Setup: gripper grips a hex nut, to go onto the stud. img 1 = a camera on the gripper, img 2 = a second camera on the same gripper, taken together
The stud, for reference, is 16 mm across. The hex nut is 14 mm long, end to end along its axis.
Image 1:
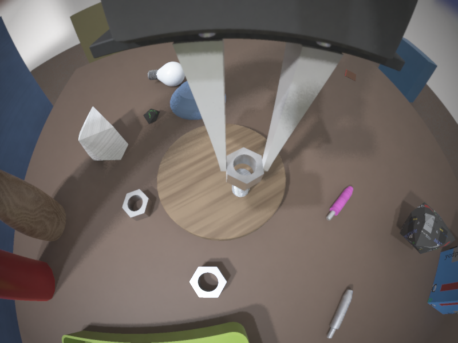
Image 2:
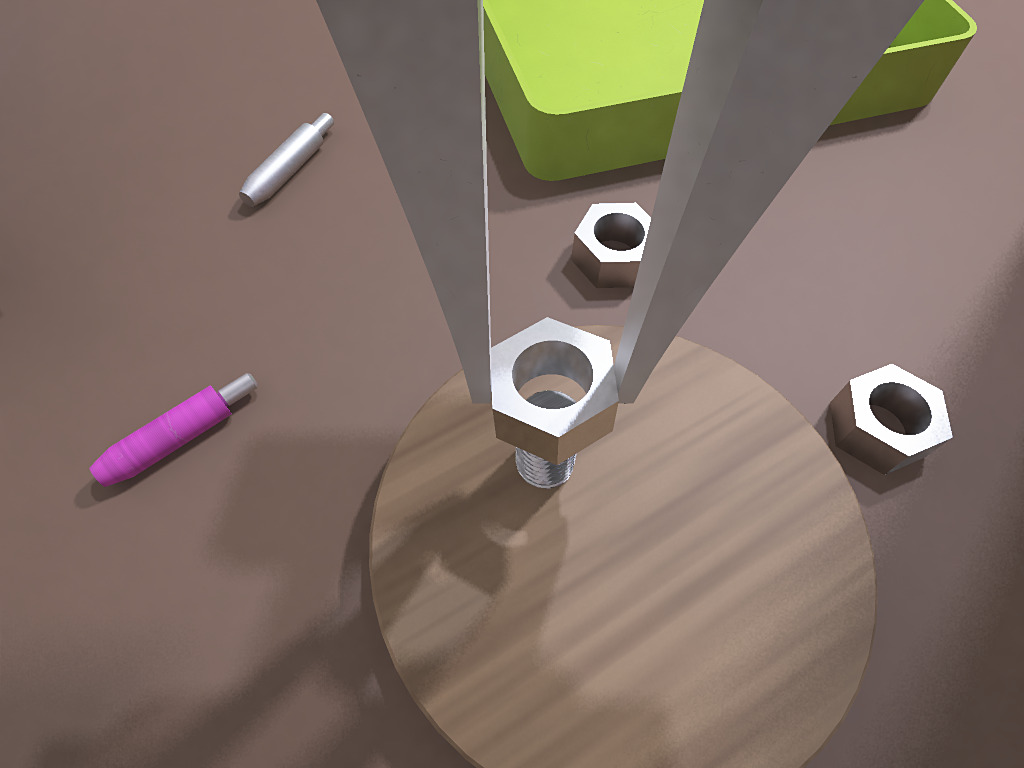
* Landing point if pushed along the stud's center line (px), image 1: (242, 176)
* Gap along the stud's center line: 6 mm
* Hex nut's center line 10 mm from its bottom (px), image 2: (552, 382)
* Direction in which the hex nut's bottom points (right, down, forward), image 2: [0.05, 0.52, 0.85]
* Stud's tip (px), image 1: (242, 176)
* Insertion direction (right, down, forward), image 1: [0.00, 0.50, 0.87]
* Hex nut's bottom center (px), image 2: (551, 406)
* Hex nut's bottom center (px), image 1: (242, 173)
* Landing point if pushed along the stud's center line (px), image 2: (550, 417)
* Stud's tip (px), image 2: (550, 417)
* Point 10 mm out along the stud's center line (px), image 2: (553, 396)
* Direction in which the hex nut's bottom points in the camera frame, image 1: [-0.06, 0.48, 0.88]
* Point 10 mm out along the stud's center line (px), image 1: (243, 170)
